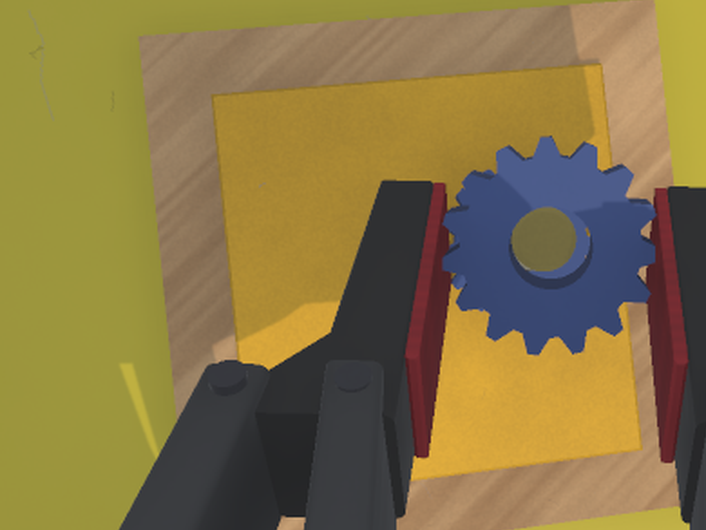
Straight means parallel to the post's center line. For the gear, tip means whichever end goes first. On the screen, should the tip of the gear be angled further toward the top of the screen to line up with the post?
No
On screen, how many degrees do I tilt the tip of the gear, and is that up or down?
7.9°, down
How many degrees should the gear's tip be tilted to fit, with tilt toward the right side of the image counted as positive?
-7.2°
